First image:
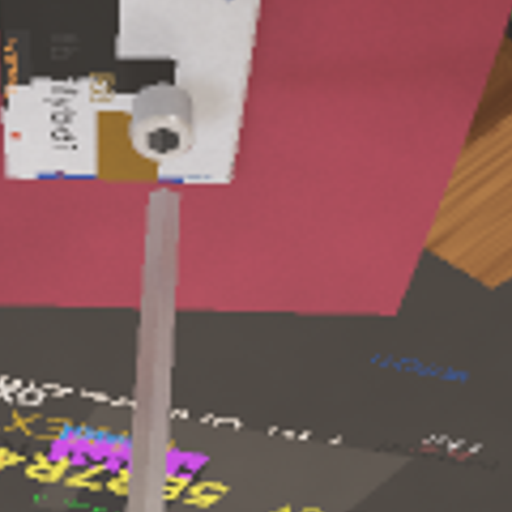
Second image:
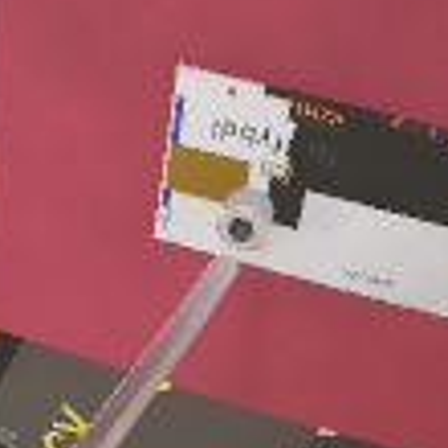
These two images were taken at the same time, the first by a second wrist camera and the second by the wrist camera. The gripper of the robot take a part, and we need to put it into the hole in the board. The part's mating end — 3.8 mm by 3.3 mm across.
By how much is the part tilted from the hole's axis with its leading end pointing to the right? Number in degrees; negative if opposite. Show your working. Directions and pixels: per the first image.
Leading end at (164, 197)
30 mm back along its center line: (148, 461)
If it were straight, that would be at (169, 446)
The difference has a component of 21.6 px to the left
At about 11.04 px/mm, that's 21.6 / 11.04 = 2.0 mm
Its rear end leans asin(2.0 / 30) = 4° that way, so its leading end points to the right
So: 4
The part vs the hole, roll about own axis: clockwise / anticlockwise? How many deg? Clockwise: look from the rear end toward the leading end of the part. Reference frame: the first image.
Hard to tell from this view: probably between 30 degrees clockwise and 5 degrees anticlockwise. I'd look again from closer, or from another side.
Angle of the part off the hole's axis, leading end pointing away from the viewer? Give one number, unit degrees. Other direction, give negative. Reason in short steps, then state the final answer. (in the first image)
If it were straight, the part would be seen about 47° from end-on
It's seen about 54° from end-on
Its rear end leans 54 - 47 = 7° away from the viewer, so its leading end points toward the viewer
So: -7
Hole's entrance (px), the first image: (163, 140)
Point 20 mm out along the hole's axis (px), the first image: (166, 281)
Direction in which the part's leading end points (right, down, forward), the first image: [0.07, -0.86, 0.51]
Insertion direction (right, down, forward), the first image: [0.01, -0.80, 0.60]
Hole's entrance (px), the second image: (240, 230)
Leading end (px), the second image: (226, 265)
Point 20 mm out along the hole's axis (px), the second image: (204, 316)
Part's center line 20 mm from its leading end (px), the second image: (168, 346)
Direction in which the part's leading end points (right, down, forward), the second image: [0.50, -0.35, 0.79]
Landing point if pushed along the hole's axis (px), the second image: (240, 230)
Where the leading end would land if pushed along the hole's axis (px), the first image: (163, 140)
